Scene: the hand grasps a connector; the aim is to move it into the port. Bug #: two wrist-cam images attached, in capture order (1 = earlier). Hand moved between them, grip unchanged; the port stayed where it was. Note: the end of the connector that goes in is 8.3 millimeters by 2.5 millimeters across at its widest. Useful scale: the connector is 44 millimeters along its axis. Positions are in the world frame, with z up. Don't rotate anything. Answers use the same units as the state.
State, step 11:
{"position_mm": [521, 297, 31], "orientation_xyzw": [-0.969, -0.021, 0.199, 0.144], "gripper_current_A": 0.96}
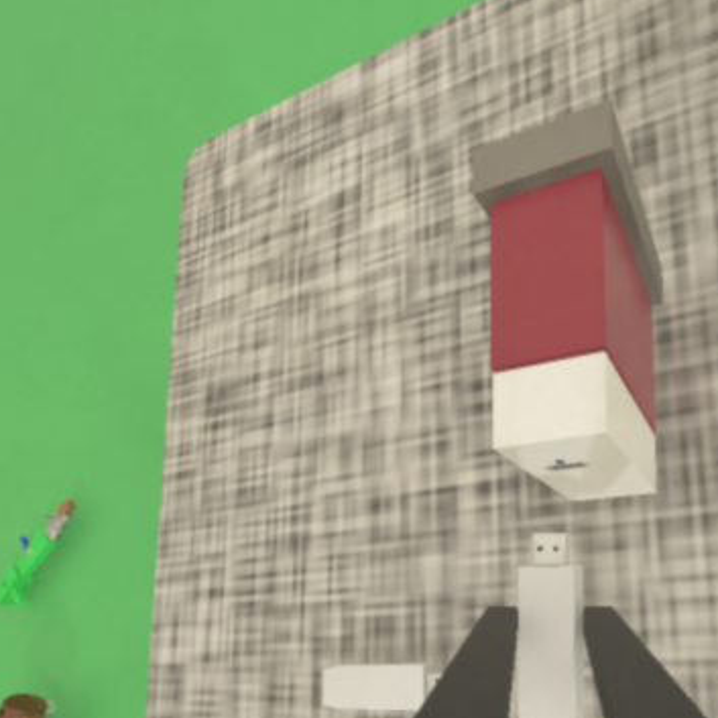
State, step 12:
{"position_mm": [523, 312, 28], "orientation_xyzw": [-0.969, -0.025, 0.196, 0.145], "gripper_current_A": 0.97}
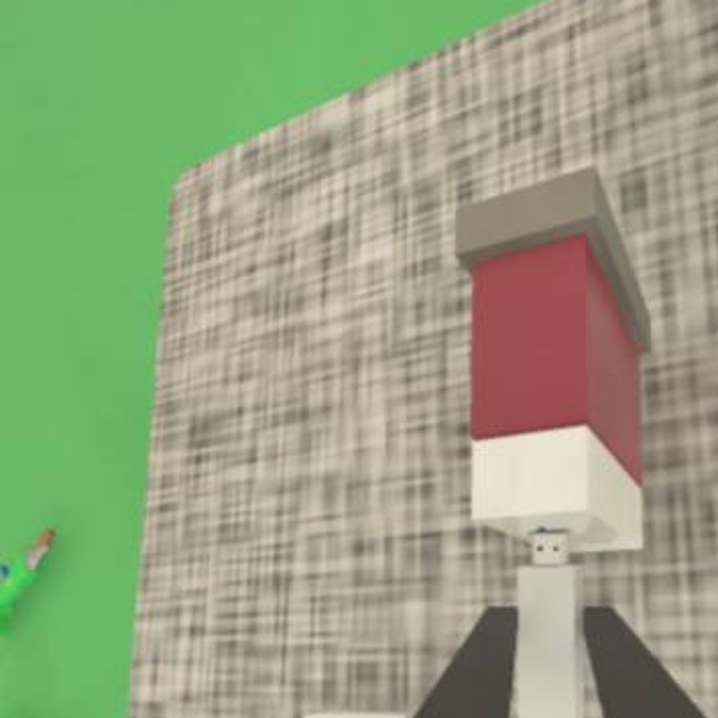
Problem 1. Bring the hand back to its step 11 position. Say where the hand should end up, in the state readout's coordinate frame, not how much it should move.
[521, 297, 31]
